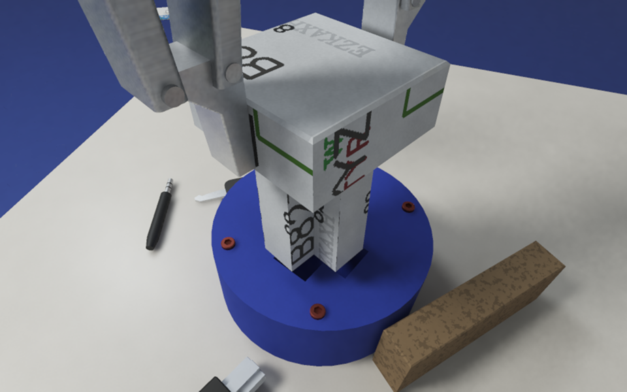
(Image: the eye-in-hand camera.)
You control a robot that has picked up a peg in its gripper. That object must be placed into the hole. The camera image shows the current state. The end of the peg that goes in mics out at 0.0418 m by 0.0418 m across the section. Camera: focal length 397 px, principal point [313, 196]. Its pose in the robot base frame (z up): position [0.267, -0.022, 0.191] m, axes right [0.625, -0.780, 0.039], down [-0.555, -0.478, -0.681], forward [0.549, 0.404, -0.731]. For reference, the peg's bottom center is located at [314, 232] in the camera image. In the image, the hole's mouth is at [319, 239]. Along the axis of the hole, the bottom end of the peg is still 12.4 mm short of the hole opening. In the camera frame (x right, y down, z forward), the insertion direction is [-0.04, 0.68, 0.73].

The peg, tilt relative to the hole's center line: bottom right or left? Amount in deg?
Right, 2.4°
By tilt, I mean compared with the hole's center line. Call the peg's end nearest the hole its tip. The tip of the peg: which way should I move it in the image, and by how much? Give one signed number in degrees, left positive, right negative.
2.4°
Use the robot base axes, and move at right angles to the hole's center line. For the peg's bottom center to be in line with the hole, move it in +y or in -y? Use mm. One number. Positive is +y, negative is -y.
+1.3
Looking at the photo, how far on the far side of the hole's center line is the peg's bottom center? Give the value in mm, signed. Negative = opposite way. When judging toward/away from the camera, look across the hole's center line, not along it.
-5.9
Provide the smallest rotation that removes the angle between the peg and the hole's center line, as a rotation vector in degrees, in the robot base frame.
[4, -1, 0]
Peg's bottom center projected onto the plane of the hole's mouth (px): [313, 249]
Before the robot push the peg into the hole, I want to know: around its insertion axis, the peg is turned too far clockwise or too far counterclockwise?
Too far clockwise
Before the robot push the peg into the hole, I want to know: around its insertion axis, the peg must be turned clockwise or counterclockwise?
Counterclockwise
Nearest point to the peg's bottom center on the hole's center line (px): [320, 222]
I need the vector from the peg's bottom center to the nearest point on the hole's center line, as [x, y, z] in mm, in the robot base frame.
[6.3, 1.3, 0.0]
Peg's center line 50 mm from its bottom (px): [314, 140]
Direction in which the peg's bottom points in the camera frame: [0.00, 0.72, 0.69]
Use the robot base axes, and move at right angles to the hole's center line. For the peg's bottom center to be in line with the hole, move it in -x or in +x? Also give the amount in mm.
+x, 6.3 mm
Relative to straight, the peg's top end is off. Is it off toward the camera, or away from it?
away
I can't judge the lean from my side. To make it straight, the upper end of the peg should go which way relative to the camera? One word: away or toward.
toward
